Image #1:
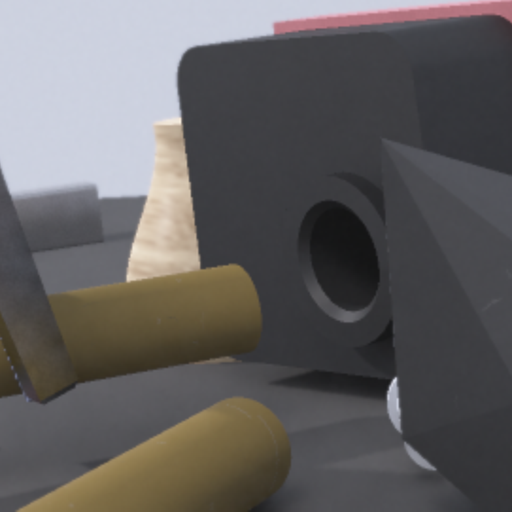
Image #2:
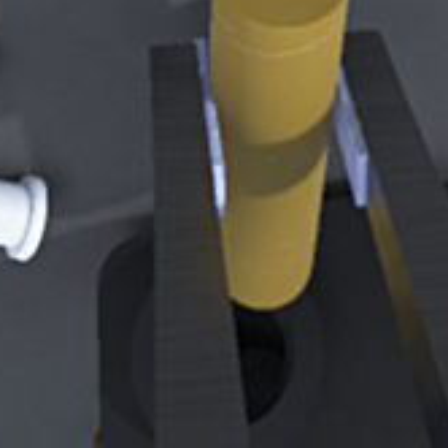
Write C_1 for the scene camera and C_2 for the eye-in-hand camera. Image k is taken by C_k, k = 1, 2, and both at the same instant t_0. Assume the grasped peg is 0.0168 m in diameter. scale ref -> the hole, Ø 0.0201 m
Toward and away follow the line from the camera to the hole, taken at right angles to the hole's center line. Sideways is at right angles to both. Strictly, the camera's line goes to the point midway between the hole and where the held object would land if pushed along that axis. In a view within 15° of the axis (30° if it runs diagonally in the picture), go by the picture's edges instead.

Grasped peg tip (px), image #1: (240, 308)
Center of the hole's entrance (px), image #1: (337, 261)
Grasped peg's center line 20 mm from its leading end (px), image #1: (147, 324)
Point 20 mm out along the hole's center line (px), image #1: (258, 279)
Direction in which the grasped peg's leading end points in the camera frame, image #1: [0.93, -0.07, 0.36]
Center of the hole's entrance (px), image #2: (225, 348)
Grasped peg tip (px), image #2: (260, 252)
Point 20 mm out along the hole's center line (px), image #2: (202, 298)
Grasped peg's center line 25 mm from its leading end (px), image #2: (265, 176)
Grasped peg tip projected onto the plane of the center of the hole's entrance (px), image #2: (277, 297)
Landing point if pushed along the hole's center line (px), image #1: (308, 292)
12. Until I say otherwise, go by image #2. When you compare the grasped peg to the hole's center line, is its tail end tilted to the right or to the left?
Right
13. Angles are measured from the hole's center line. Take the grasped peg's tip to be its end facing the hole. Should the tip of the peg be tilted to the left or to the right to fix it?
The tip should be tilted to the right.
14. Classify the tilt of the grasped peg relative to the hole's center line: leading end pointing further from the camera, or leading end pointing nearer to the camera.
Further
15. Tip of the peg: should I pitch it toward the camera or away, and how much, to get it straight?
Toward, 4°
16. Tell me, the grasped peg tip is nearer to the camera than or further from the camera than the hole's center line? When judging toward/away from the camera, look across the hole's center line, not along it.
Further
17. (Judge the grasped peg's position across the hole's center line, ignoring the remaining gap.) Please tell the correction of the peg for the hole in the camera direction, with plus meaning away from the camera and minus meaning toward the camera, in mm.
-3.3 mm
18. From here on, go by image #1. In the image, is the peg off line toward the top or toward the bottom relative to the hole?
Toward the bottom
